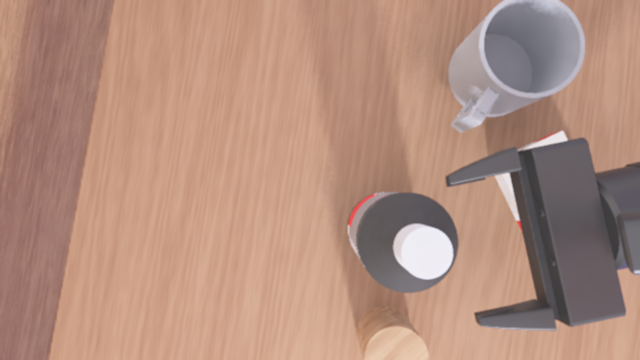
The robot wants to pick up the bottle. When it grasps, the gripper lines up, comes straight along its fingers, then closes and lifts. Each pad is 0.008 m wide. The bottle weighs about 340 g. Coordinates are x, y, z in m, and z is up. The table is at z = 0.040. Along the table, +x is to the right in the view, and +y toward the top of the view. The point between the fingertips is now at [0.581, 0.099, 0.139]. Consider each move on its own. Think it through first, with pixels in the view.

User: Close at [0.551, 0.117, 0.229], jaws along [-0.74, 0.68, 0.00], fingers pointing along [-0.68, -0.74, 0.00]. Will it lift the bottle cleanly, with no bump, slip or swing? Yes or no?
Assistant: Open fingertips: [392, 177] and [526, 298]
Their height above the table: 0.189 m
Way in: clear.
Between the pads: nothing. They close 0.042 m to the side of it.
Answer: No

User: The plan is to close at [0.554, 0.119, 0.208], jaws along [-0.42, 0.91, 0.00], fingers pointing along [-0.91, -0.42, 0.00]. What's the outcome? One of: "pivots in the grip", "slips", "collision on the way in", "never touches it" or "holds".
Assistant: Open fingertips: [417, 156] and [487, 306]
Their height above the table: 0.168 m
Way in: clear.
Between the pads: nothing. They close 0.005 m short of it.
Answer: never touches it

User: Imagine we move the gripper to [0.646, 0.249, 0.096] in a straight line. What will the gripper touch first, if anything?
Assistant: Path of the gripper's tip: [461, 250] to [523, 60]
Height above the table: 0.099 m to 0.056 m
After 0.046 m, the body of the gripper hits the mug at [529, 101].
Answer: The mug
